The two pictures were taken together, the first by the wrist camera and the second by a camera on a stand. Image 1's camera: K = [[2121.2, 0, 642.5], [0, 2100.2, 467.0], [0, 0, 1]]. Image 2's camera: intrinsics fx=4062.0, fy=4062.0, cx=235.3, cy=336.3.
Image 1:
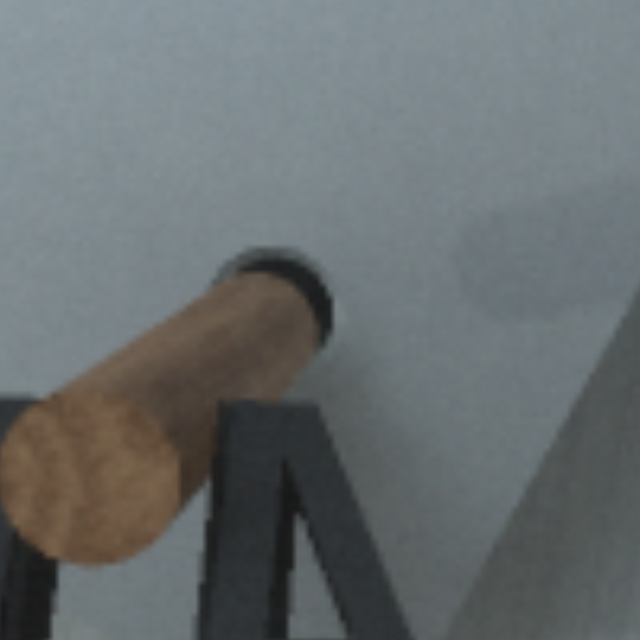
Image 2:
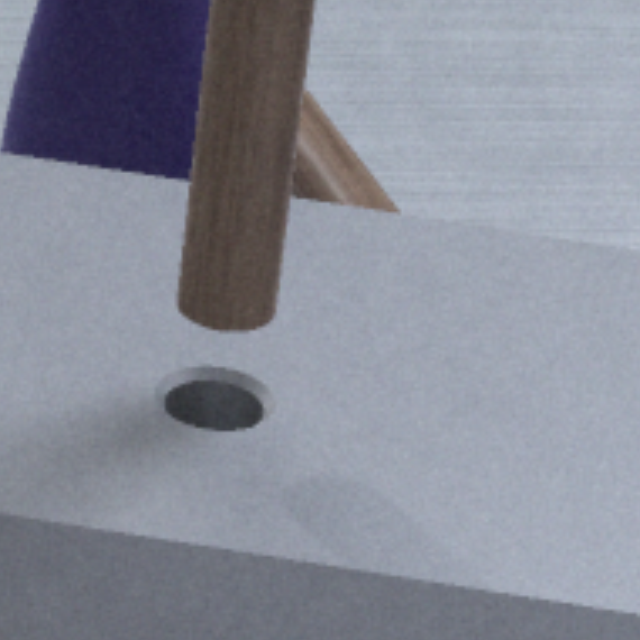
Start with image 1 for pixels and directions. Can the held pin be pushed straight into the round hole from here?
Yes. It's lined up and straight, so push it straight in.
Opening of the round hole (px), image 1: x=274, y=315
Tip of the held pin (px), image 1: x=256, y=332
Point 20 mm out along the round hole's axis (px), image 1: x=238, y=347
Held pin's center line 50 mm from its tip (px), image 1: x=129, y=443
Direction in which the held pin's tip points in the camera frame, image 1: [-0.03, -0.20, 0.98]
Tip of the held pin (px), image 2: x=226, y=306
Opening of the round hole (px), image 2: x=215, y=398
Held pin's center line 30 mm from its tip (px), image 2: x=258, y=33
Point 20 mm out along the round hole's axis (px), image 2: x=236, y=223
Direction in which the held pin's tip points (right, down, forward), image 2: [-0.10, 0.86, 0.51]
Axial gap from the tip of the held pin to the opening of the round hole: 1.07 cm
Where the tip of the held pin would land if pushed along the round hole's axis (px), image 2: x=215, y=398
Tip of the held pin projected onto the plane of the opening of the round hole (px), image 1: x=275, y=315
